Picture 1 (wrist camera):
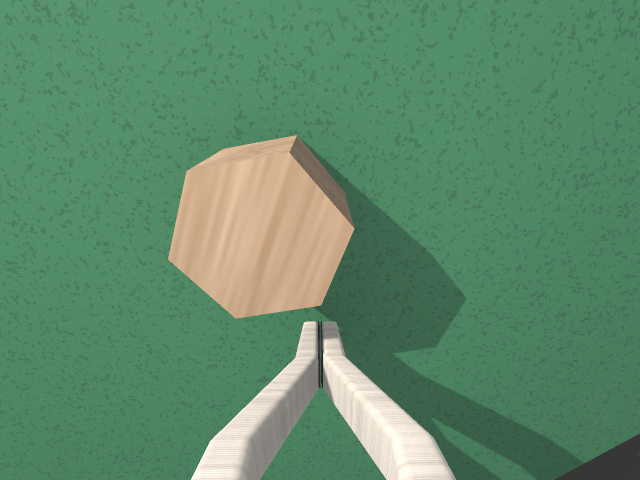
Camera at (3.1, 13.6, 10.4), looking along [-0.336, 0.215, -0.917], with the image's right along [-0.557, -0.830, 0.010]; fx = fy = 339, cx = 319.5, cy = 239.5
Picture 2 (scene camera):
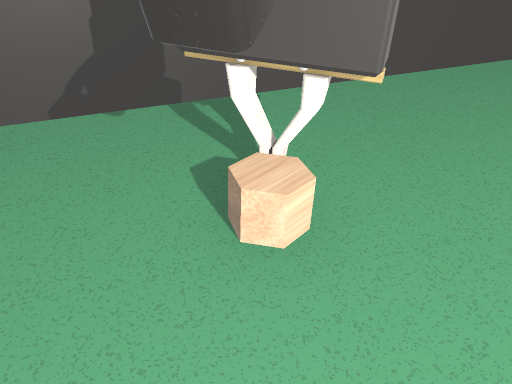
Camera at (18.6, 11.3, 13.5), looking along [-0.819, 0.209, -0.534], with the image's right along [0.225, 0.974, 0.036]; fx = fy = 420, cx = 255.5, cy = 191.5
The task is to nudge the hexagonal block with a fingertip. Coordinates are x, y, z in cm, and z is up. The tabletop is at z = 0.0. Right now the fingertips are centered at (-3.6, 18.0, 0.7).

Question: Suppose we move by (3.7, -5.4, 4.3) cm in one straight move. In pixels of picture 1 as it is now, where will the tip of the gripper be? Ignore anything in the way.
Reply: (468, 214)

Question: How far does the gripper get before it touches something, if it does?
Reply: All the way

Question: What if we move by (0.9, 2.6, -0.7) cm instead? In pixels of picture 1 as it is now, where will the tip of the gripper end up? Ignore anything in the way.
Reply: (249, 342)
